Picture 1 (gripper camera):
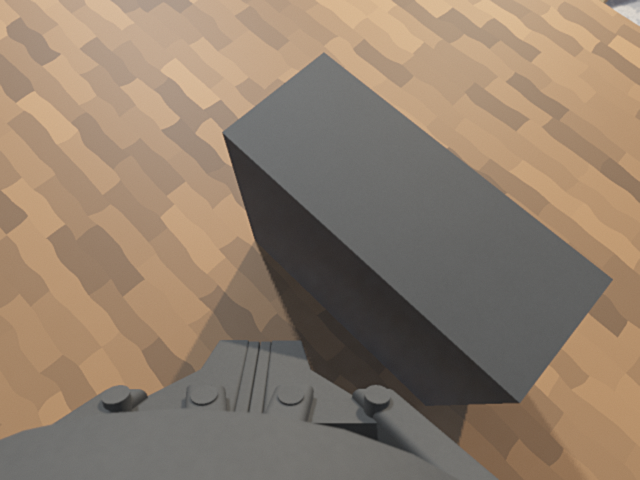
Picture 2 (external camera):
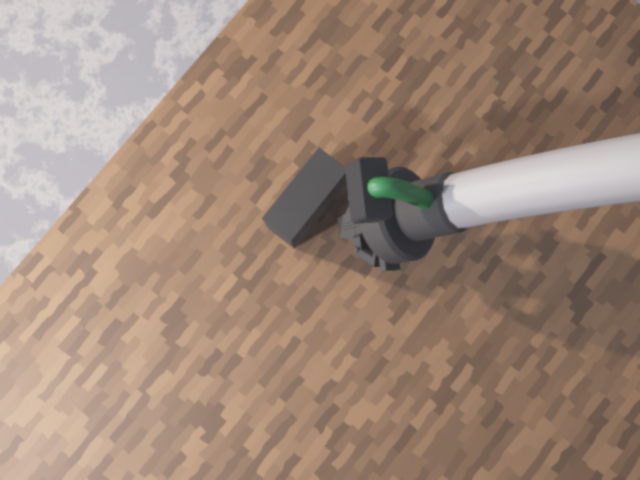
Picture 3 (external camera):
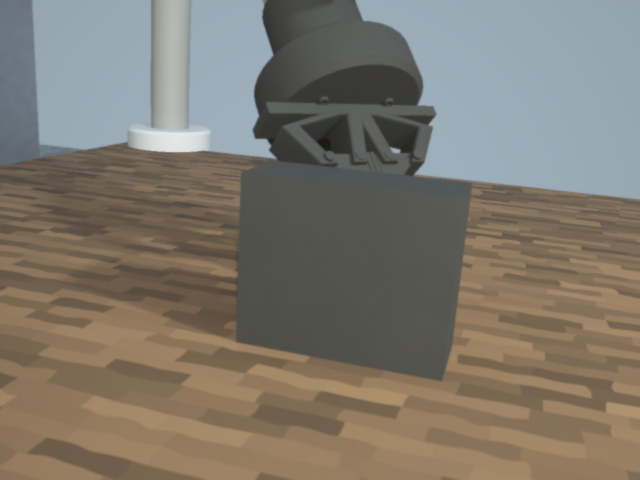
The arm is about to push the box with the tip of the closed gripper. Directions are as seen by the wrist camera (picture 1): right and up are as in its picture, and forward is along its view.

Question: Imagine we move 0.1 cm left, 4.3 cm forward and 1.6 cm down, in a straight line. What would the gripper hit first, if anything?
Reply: The table
